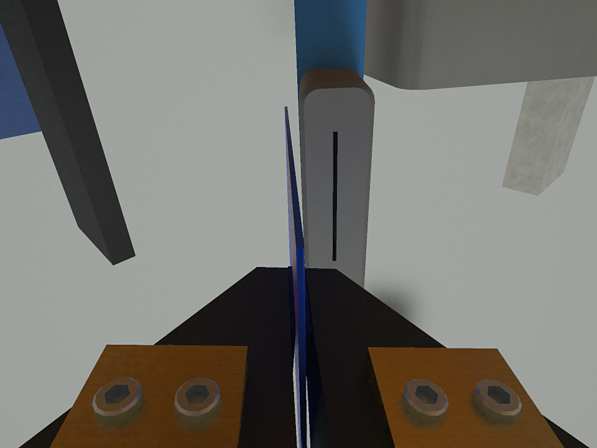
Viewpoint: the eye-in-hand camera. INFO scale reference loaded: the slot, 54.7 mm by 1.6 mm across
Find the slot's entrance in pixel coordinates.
(334, 202)

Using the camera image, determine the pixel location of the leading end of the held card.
(288, 187)

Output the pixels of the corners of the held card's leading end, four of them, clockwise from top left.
(284, 111), (287, 111), (291, 252), (289, 252)

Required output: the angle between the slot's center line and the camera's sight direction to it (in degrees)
26.6

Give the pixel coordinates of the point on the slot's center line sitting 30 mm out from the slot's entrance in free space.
(341, 244)

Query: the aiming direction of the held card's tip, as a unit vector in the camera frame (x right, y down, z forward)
[-0.05, -0.45, 0.89]

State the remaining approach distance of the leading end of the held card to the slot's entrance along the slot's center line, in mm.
11.6 mm

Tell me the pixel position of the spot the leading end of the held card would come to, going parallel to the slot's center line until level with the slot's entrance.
(289, 175)

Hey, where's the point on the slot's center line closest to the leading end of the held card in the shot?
(337, 216)

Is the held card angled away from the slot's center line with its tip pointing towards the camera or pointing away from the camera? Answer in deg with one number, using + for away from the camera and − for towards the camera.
+2.4

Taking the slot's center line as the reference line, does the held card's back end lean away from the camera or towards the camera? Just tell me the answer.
Towards

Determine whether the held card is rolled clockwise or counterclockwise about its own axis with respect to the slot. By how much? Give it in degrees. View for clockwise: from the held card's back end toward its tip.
1.3 degrees clockwise

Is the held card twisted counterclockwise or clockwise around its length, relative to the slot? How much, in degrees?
1.3 degrees clockwise

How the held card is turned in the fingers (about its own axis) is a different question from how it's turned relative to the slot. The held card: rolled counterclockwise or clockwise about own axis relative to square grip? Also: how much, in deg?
4.3 degrees counterclockwise

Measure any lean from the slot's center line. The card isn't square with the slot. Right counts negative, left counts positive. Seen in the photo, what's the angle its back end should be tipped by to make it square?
3.7°

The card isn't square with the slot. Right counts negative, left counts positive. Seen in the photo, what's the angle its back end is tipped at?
-3.7°

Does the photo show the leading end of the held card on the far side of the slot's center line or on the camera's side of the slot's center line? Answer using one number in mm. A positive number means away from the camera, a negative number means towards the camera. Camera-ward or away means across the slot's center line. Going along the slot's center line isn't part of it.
-12.1

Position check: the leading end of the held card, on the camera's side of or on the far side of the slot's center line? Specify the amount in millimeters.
12.1 mm to the camera's side
